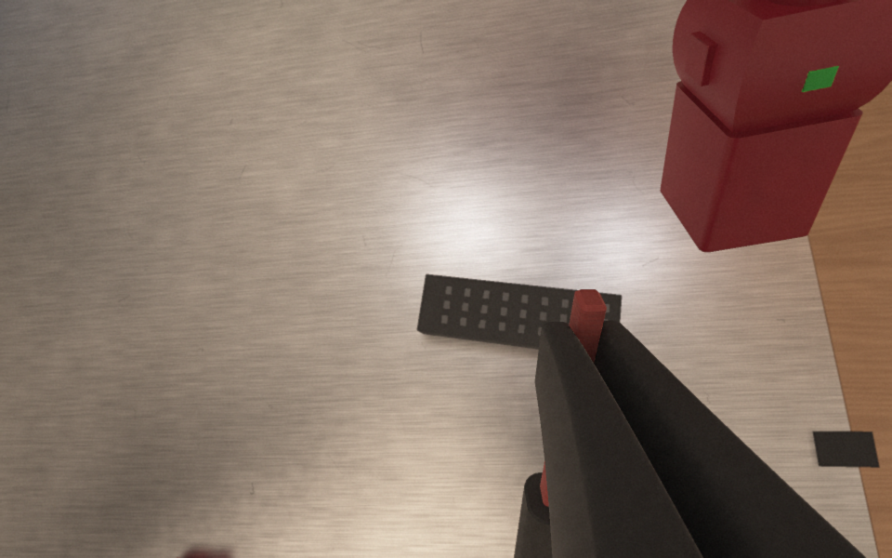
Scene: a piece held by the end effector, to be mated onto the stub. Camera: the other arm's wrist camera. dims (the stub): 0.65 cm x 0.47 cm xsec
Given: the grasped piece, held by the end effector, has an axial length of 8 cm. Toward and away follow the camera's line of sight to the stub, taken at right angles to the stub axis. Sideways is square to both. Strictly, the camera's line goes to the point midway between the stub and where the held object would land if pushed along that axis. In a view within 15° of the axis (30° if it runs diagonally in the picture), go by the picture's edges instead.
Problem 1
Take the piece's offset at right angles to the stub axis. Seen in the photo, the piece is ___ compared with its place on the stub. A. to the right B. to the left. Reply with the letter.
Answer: A
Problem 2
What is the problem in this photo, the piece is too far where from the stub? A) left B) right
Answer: B
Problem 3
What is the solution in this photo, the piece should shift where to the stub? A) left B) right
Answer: A
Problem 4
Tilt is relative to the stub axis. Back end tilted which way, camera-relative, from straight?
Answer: Toward the camera.
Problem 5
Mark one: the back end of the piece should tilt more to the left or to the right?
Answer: right
